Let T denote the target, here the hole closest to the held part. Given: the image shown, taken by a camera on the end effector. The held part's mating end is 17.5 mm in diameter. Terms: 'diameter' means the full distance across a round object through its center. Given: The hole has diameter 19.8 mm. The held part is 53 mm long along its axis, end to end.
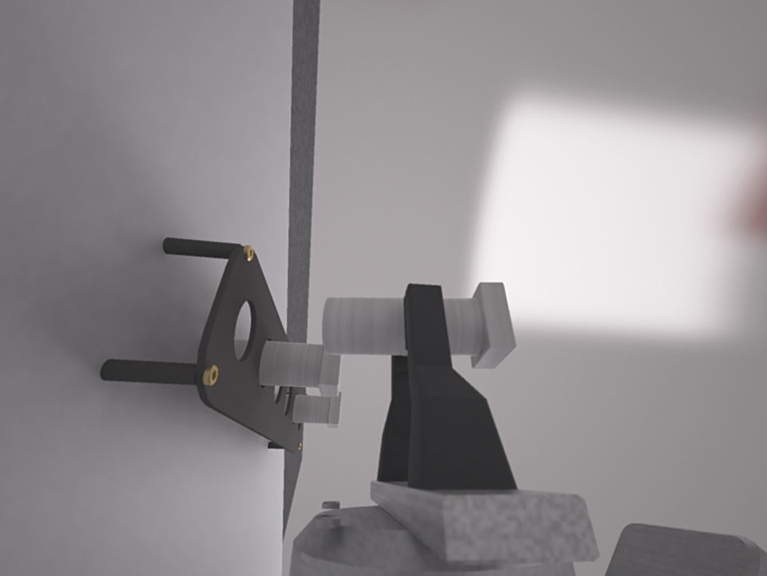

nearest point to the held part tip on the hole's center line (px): [328, 336]

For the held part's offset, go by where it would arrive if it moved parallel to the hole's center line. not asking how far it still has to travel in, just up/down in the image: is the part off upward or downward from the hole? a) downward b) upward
b

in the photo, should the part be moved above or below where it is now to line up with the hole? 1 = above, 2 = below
2
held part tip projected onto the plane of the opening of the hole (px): [240, 319]

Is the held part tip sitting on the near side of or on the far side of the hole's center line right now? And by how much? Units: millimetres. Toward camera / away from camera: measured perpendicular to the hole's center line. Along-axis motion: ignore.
7 mm to the near side
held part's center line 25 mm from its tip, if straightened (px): [408, 331]
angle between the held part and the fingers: 89 degrees
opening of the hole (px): [246, 330]
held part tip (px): [328, 325]
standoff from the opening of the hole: 26 mm

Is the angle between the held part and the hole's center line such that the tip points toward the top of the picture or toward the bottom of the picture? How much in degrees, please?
3 degrees down

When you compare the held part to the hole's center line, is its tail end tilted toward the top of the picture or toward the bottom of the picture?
up

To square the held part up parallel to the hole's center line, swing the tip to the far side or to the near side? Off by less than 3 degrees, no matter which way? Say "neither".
near side
